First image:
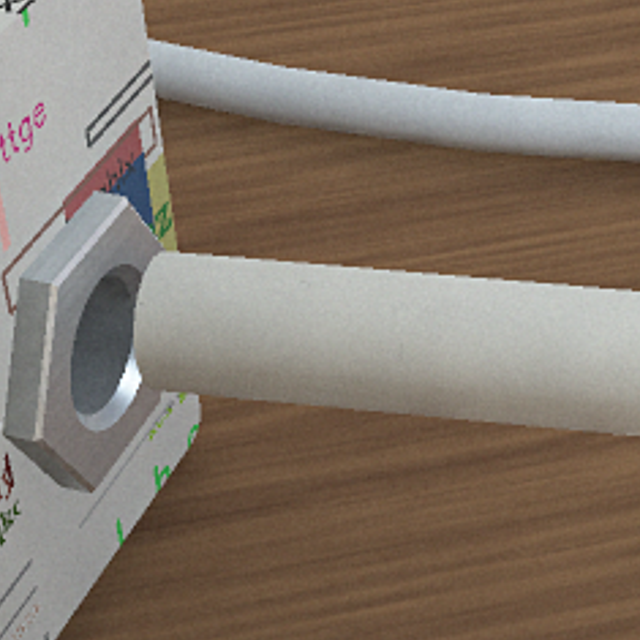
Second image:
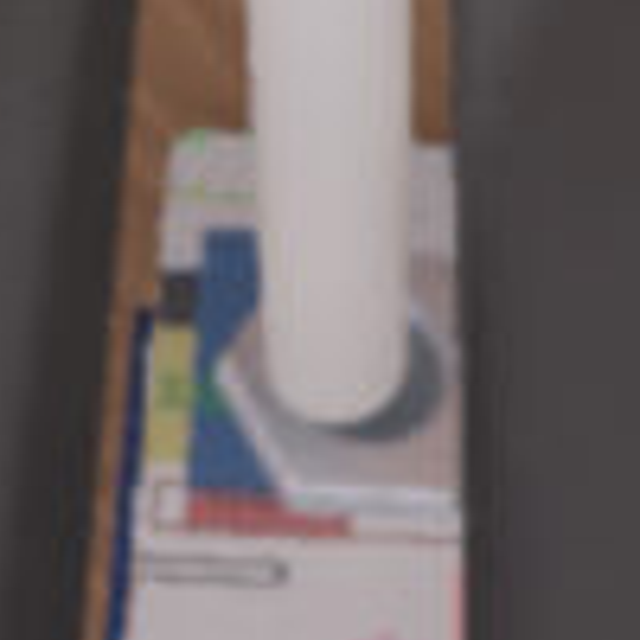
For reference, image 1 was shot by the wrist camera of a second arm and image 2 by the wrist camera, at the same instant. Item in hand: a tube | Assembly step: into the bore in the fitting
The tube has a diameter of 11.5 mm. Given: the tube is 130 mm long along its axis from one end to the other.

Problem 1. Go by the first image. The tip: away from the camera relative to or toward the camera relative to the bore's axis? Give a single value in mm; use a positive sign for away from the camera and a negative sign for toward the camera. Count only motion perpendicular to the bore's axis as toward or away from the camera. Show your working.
The first image: tip at (160, 320), bore at (112, 347)
The second image: tip at (336, 353), bore at (372, 364)
Let g be the gap along the axis, d the offset away from the first image's camera, and s the offset downward in the first image
s ≈ -2.9 mm
In the first image it looks 3.3 mm out along the axis: 0.9 g + 0.43 d = 3.3
In the second image it looks -3.0 mm across the axis (right is positive): -0.84 d + 0.54 s = -3.0
Solving: g = 2.9 mm, d = 1.7 mm
Final answer: 1.7
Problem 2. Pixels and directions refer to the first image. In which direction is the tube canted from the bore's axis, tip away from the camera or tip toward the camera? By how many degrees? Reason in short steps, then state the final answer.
If it were straight, the tube would be seen about 66° from end-on
It's seen about 69° from end-on
Its tail end leans 69 - 66 = 3° away from the camera, so its tip points toward the camera
Final answer: toward, 3 degrees
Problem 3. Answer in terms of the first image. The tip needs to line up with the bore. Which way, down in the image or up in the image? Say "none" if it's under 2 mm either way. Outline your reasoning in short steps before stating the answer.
Tip at (160, 320), bore at (112, 347)
Gap along the axis ≈ 2.9 mm
Pushed straight in, it lands at (128, 314)
Its miss has a component of 35.8 px up in the image
Scale that way ≈ 12.15 px/mm
Offset = 35.8 / 12.15 = 2.9 mm
Final answer: down
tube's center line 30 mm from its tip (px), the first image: (515, 352)
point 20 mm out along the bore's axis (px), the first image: (339, 394)
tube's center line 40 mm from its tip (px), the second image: (328, 32)
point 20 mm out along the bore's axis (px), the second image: (400, 208)
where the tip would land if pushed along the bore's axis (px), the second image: (333, 374)
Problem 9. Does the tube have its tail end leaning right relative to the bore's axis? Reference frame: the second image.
no
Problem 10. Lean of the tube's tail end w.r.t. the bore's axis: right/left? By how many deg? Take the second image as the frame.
left, 6 degrees
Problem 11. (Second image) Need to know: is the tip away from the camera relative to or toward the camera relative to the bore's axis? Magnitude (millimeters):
toward, 1.5 mm
